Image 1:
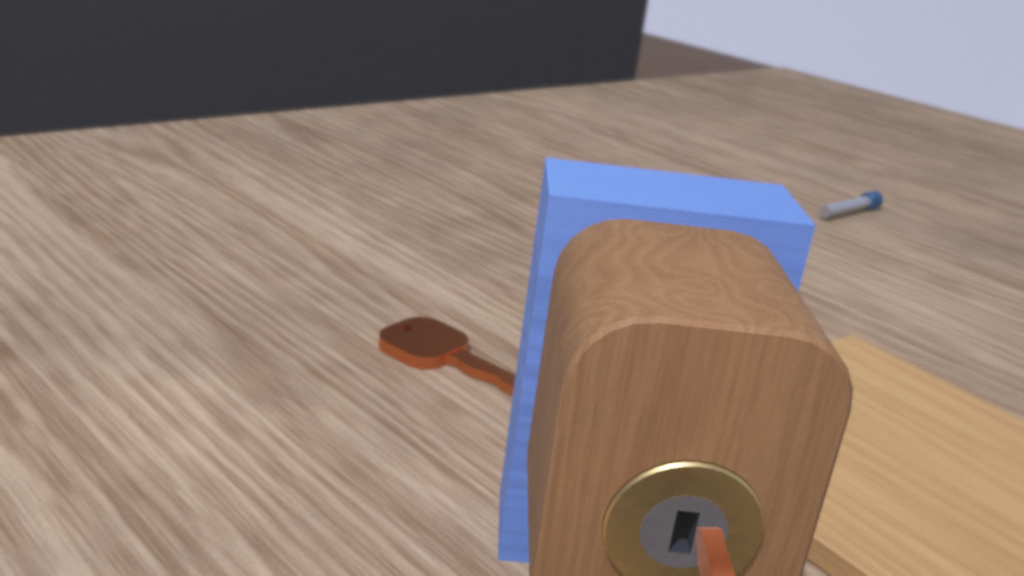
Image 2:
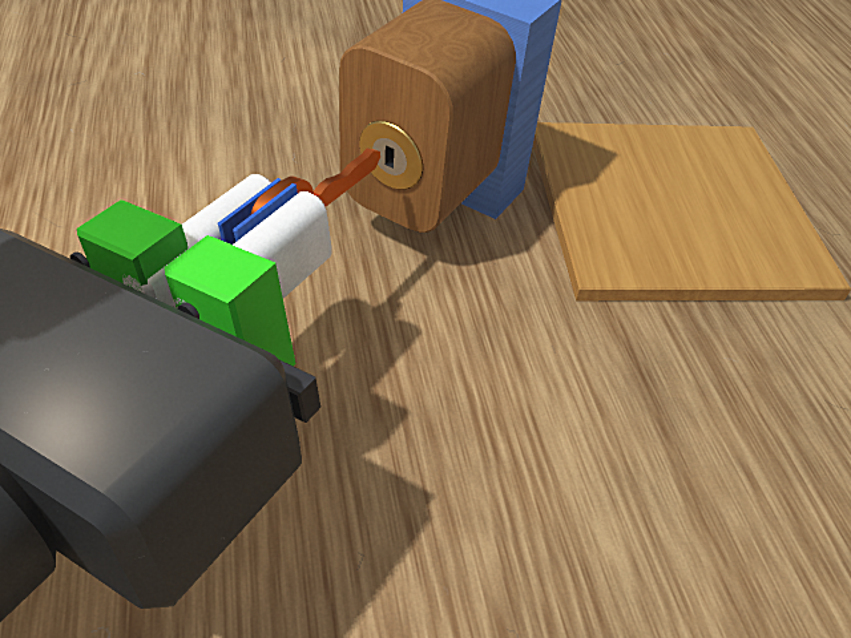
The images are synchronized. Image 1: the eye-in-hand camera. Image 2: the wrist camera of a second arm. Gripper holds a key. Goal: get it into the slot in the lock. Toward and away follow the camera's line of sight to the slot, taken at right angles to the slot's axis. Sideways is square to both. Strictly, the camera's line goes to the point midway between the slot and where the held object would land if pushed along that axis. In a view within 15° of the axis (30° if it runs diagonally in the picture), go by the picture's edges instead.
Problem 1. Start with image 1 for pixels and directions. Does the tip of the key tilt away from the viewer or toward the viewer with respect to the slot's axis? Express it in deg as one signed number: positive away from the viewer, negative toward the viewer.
2
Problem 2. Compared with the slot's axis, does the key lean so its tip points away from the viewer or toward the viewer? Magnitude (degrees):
Away, 2°
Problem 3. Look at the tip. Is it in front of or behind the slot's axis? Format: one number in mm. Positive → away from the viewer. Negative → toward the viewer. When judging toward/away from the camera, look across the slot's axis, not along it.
-5.5
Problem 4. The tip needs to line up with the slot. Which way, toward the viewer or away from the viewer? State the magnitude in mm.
Away, 5.5 mm
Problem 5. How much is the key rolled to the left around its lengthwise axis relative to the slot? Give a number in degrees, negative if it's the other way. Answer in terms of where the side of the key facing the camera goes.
7
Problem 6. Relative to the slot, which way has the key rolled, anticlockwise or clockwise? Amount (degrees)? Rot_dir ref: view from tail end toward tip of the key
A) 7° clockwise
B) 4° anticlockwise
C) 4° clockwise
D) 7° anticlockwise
D
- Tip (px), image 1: (706, 533)
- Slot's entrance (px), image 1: (683, 532)
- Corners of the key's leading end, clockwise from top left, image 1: (696, 527), (716, 526), (715, 539), (695, 539)
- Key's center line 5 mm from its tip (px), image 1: (713, 556)
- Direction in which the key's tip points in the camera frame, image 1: [0.01, -0.37, 0.93]
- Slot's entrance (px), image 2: (389, 156)
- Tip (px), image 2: (376, 153)
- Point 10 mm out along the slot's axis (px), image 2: (371, 172)
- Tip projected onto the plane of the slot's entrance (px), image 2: (391, 140)
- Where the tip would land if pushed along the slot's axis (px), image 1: (696, 497)
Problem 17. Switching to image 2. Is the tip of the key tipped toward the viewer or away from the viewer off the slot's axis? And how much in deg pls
Away, 1°
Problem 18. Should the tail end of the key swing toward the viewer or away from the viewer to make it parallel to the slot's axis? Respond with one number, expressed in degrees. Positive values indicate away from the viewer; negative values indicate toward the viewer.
1
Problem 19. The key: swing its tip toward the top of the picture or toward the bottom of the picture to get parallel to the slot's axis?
Up
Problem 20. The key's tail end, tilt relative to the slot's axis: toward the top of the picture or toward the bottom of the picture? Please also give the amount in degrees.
Up, 2°
